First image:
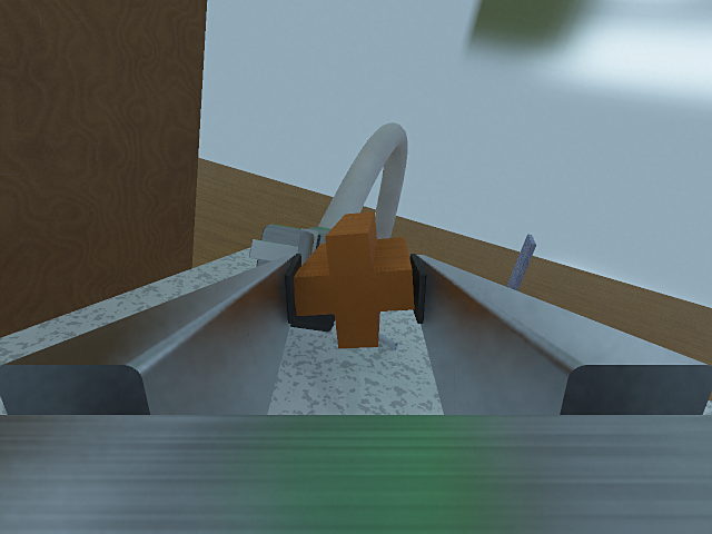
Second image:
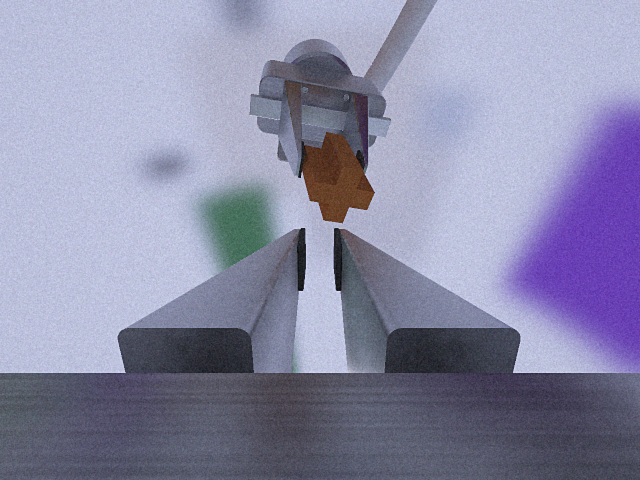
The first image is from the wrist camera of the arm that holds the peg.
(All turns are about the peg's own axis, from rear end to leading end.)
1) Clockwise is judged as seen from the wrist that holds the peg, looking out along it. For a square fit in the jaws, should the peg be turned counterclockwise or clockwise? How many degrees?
clockwise, 5°
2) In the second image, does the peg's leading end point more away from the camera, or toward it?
toward
